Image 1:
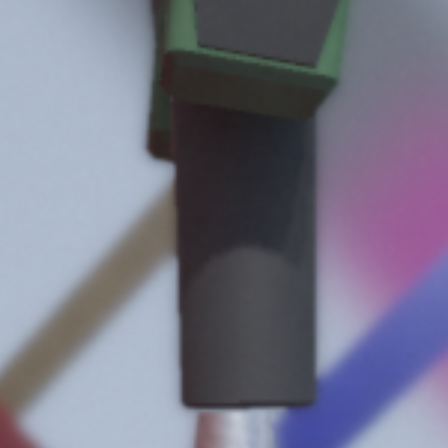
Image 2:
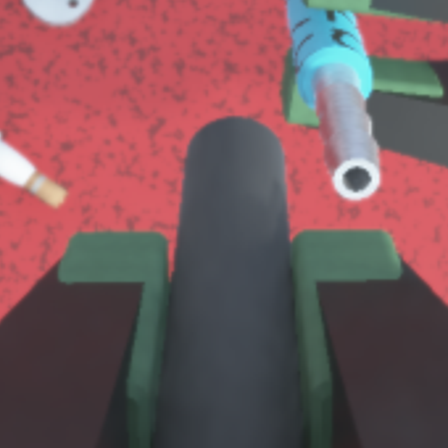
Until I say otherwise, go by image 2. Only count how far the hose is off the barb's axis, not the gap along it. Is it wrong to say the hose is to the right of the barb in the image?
Yes

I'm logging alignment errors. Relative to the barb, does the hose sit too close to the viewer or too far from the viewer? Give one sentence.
It sits too close to the viewer.
